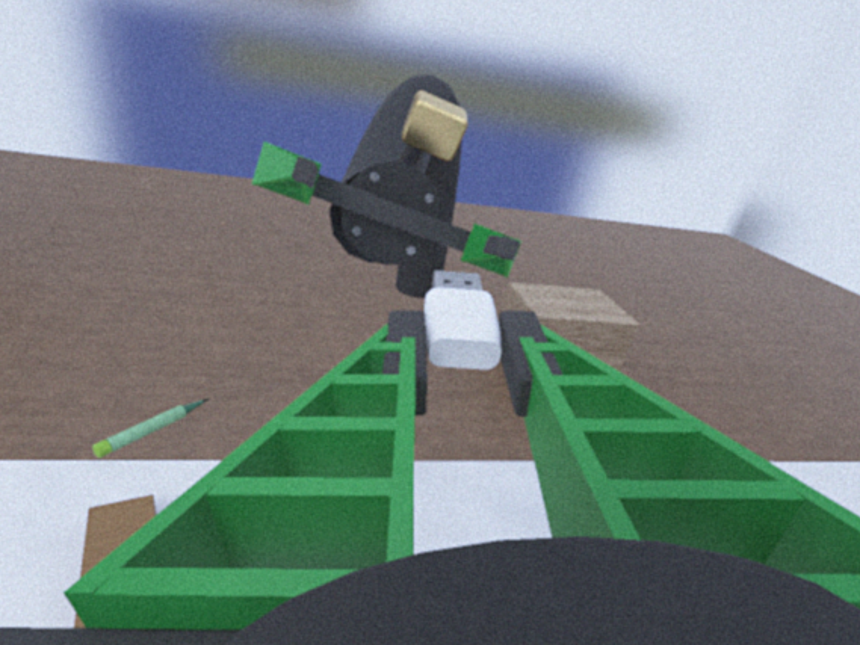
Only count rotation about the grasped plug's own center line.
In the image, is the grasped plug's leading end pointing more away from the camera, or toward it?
Away
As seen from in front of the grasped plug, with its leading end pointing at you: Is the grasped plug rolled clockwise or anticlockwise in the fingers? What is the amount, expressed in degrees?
4.1° anticlockwise
